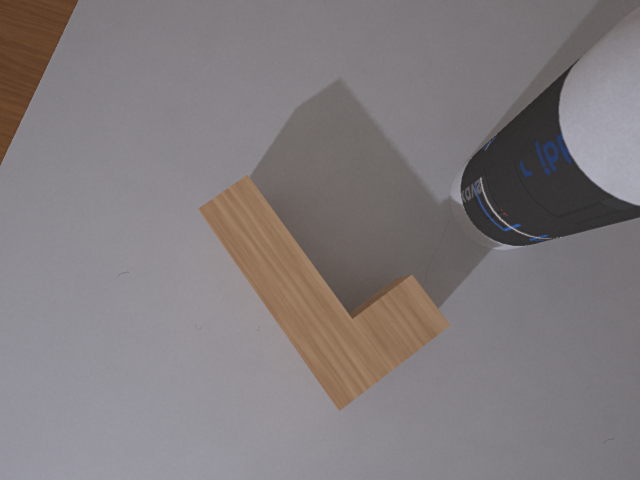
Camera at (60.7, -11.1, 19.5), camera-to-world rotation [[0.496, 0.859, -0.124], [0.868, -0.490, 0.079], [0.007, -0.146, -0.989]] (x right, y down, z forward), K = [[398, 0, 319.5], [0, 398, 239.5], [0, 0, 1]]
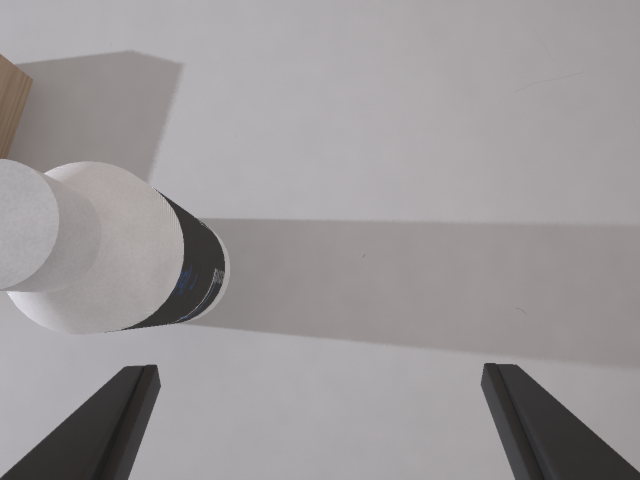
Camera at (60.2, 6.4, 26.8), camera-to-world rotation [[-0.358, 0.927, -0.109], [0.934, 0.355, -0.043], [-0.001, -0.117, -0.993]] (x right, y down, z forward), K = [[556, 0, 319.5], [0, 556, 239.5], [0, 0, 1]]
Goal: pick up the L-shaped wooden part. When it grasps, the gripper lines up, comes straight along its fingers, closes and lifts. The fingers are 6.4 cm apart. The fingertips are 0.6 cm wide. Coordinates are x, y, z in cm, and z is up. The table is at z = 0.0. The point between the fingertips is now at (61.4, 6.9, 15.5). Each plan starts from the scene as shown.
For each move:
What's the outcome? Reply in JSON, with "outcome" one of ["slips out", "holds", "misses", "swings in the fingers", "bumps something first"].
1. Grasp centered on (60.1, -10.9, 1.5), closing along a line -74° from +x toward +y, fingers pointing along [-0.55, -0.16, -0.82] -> {"outcome": "holds"}
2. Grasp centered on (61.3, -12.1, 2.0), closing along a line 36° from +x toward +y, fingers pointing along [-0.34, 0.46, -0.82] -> {"outcome": "bumps something first"}
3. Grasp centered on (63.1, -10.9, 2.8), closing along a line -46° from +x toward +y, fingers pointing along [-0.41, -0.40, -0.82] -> {"outcome": "bumps something first"}
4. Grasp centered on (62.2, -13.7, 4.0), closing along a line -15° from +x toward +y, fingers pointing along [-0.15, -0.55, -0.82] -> {"outcome": "misses"}
